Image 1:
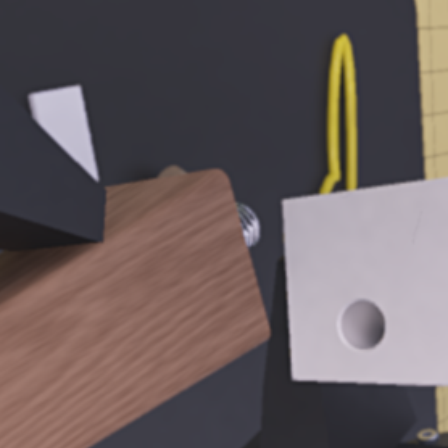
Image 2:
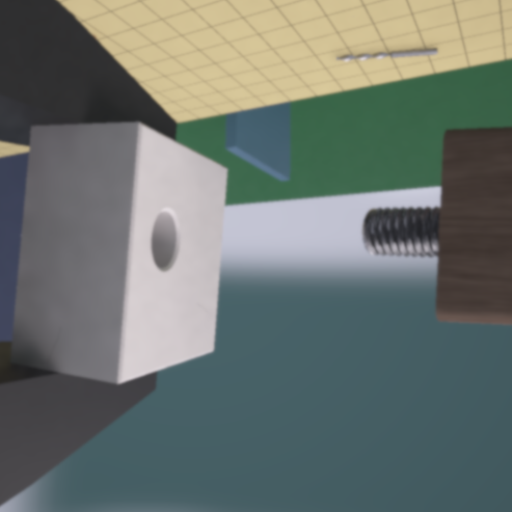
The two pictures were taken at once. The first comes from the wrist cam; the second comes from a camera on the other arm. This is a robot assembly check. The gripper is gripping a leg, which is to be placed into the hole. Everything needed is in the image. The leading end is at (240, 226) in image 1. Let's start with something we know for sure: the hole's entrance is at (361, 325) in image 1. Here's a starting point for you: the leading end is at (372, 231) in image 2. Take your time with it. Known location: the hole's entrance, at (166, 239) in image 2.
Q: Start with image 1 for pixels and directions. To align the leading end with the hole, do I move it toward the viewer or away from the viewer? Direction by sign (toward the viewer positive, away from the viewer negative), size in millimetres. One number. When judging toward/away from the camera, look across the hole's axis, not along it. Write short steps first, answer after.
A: Image 1: leading end at (240, 226), hole at (361, 325)
Image 2: leading end at (372, 231), hole at (166, 239)
Let g be the gap along the axis, d the offset away from image 1's camera, and s the offset downward in image 1
s ≈ -18.7 mm
In image 1 it looks 15.3 mm out along the axis: 0.5 g + 0.86 d + 0.1 s = 15.3
In image 2 it looks 33.7 mm out along the axis: 0.89 g - 0.45 s = 33.7
Solving: g = 28.4 mm, d = 3.4 mm
So: +3.4

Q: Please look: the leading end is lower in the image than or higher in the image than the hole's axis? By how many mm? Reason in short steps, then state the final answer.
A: Leading end at (240, 226), hole at (361, 325)
Gap along the axis ≈ 28.4 mm
Pushed straight in, it lands at (335, 224)
Its miss has a component of 103.6 px toward the top of the picture
Scale that way ≈ 5.54 px/mm
Offset = 103.6 / 5.54 = 18.7 mm
So: 18.7 mm higher

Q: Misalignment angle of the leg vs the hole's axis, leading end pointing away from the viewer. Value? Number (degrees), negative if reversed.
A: -2

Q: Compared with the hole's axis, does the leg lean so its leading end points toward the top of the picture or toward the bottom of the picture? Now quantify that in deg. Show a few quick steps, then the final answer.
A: Leading end at (240, 226)
30 mm back along its center line: (113, 304)
If it were straight, that would be at (100, 229)
The difference has a component of 75.5 px toward the bottom of the picture
At about 7.52 px/mm, that's 75.5 / 7.52 = 10.0 mm
Its rear end leans asin(10.0 / 30) = 19° that way, so its leading end points toward the top of the picture
So: 19 degrees up
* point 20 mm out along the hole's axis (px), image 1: (298, 337)
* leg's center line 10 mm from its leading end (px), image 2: (434, 231)
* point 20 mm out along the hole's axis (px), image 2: (294, 248)
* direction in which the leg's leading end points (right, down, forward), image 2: [-0.72, -0.01, 0.69]
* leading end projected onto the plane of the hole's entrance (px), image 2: (213, 223)

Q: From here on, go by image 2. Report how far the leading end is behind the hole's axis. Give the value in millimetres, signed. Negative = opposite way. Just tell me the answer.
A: +18.7

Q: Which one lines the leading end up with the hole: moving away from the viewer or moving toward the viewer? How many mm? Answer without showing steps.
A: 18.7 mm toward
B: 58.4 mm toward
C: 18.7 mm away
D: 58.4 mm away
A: A

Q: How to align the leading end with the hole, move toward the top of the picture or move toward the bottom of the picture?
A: down
